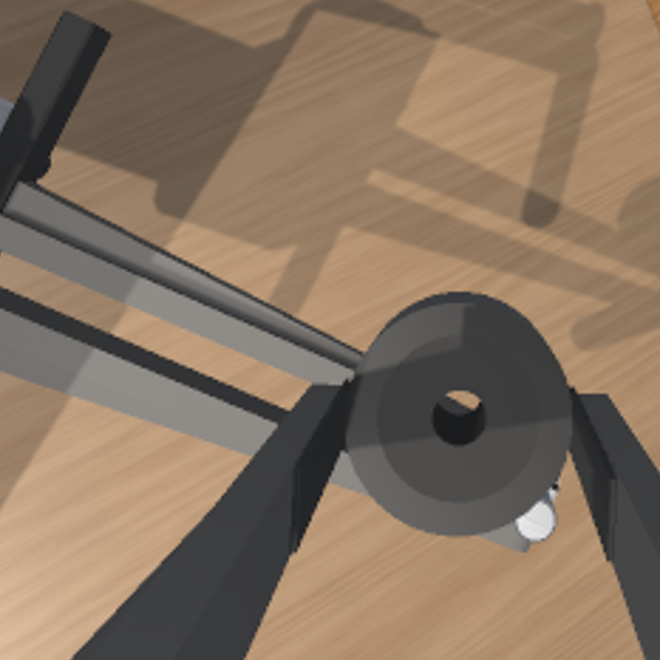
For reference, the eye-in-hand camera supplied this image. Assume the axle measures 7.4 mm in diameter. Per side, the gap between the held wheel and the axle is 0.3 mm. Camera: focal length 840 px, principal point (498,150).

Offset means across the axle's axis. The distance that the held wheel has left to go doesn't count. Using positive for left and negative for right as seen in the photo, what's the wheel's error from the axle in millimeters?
+13.2 mm

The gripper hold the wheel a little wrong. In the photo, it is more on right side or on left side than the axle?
Left side

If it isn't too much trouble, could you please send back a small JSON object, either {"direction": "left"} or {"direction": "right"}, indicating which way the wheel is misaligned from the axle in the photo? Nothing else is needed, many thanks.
{"direction": "left"}

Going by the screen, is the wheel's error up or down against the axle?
The error is up on the screen.
